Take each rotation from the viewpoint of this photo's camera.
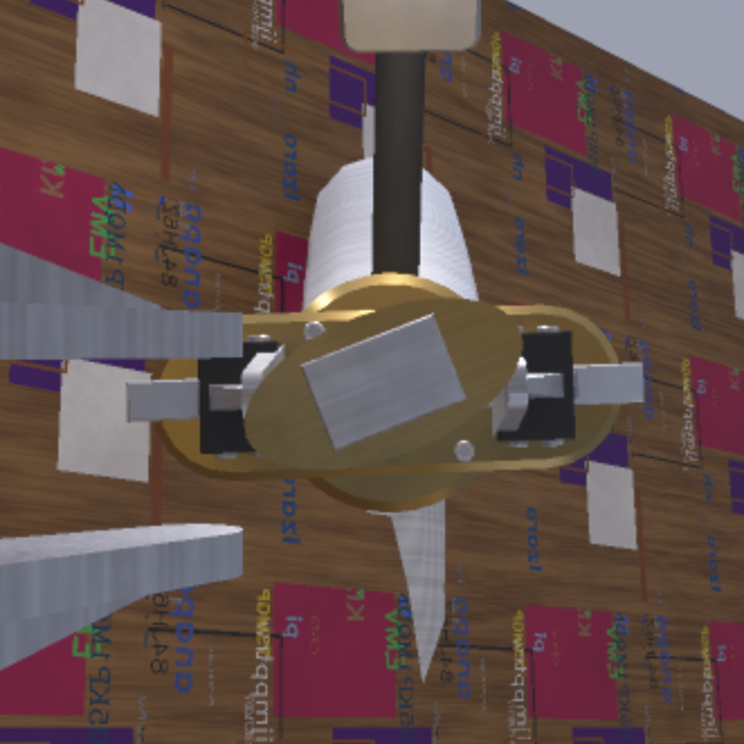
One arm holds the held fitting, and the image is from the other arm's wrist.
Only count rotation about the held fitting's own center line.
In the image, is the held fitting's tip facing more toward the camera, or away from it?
Toward
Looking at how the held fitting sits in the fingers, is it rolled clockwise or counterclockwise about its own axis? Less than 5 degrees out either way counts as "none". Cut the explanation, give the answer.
Counterclockwise
